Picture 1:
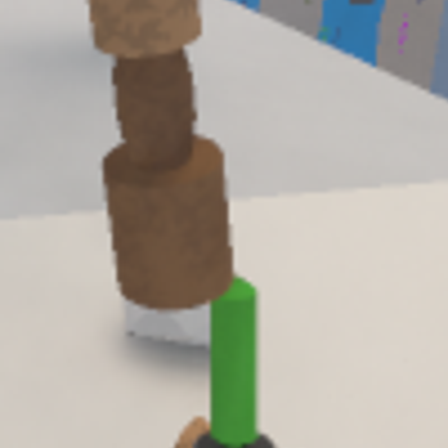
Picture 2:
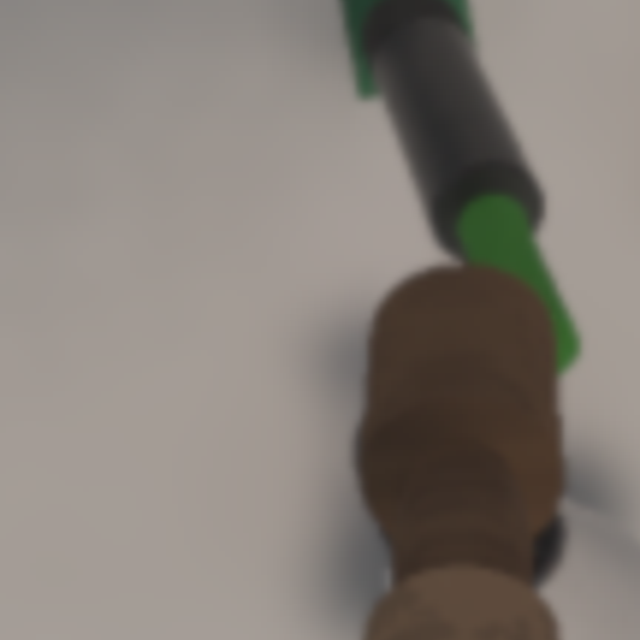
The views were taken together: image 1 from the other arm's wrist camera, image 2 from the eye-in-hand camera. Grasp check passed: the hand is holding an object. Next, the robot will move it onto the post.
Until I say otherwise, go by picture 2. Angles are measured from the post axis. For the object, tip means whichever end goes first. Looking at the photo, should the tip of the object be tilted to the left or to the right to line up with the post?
To the left.
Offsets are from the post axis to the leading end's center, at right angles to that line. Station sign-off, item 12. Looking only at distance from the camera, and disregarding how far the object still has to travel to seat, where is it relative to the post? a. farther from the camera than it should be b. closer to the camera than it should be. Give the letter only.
b
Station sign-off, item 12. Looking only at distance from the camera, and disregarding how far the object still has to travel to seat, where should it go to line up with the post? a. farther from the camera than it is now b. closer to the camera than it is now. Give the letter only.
a
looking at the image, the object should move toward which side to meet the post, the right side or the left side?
the right side
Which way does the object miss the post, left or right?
left
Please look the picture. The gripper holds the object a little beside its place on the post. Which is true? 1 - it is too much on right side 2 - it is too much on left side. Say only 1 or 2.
2
